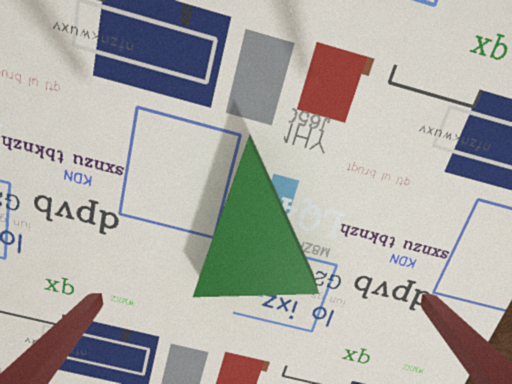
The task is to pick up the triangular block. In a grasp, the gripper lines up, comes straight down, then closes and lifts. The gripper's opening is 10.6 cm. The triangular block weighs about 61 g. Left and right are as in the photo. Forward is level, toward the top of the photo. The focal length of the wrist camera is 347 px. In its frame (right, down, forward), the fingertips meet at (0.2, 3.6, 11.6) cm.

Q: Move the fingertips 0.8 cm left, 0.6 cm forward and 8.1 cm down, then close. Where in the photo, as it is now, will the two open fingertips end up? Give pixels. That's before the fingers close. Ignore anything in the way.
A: (150, 203) and (342, 202)

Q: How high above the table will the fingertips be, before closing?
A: 0.8 cm

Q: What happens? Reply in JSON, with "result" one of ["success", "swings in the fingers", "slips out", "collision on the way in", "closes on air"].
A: {"result": "success"}

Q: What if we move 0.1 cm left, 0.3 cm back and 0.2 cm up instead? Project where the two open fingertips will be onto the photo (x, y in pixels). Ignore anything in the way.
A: (98, 309) and (419, 310)
